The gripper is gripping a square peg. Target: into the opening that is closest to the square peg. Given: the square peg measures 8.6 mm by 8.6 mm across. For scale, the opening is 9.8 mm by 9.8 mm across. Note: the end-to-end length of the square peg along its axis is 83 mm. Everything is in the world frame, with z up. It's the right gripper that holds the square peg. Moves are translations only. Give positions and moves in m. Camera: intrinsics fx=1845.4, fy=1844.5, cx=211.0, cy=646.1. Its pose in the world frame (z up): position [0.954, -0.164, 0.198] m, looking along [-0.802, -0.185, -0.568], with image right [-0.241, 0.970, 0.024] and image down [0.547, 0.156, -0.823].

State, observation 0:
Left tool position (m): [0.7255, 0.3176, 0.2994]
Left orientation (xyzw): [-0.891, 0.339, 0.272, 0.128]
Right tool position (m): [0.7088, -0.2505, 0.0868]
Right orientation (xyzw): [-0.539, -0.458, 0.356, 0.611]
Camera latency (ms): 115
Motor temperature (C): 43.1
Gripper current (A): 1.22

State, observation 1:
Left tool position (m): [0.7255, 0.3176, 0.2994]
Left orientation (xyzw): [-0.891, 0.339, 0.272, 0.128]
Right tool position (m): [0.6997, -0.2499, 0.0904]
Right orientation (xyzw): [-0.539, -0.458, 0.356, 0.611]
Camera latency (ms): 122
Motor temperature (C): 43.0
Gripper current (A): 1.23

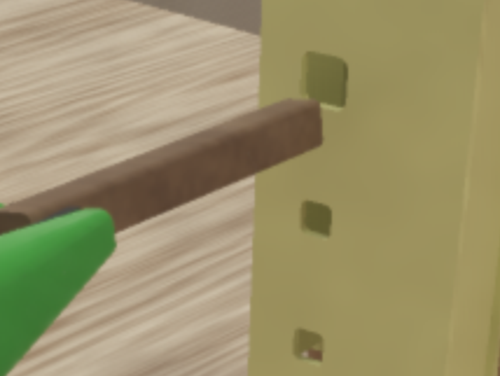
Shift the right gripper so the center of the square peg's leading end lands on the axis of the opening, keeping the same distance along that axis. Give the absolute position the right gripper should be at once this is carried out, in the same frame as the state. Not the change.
[0.6995, -0.2504, 0.0959]

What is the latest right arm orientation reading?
[-0.539, -0.458, 0.356, 0.611]

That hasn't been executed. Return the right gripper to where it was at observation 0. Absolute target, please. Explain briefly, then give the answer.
Now at [0.6997, -0.2499, 0.0904]
Move by [0.0091, -0.0006, -0.0036]
x: 0.6997 + 0.0091 = 0.7088
y: -0.2499 - 0.0006 = -0.2505
z: 0.0904 - 0.0036 = 0.0868
Answer: [0.7088, -0.2505, 0.0868]
